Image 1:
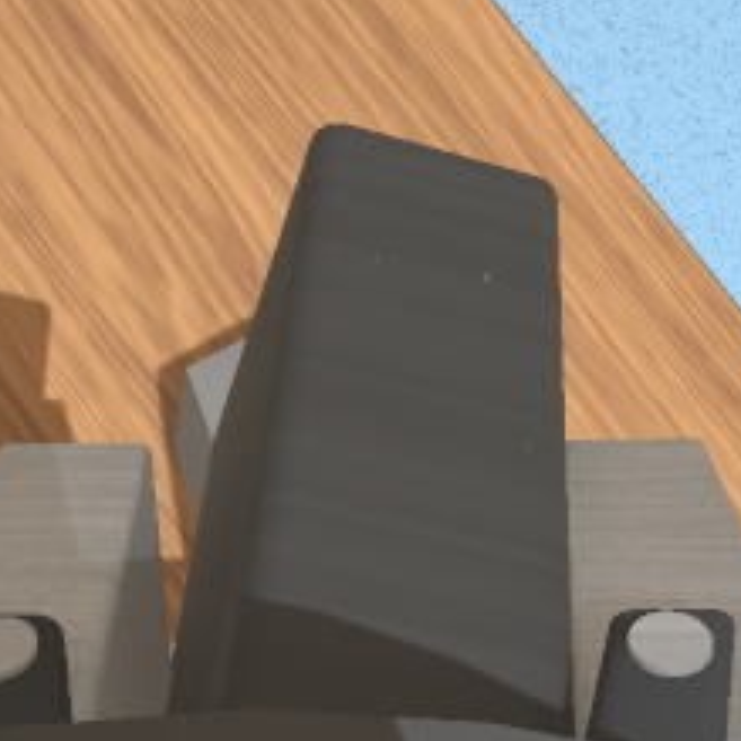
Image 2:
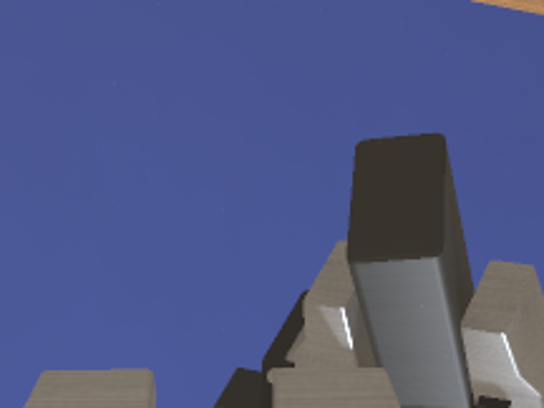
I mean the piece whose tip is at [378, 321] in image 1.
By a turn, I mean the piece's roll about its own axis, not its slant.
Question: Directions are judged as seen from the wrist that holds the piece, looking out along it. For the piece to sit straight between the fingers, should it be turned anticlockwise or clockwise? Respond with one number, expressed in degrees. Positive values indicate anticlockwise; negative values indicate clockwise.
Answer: 18

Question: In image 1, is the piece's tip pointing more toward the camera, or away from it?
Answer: away

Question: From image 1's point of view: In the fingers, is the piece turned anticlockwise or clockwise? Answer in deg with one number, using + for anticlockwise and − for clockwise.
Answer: -18

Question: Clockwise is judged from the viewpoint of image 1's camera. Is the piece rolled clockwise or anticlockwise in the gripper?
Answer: clockwise

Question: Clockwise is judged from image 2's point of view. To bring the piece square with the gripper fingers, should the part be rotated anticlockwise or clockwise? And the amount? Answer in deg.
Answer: clockwise, 18°
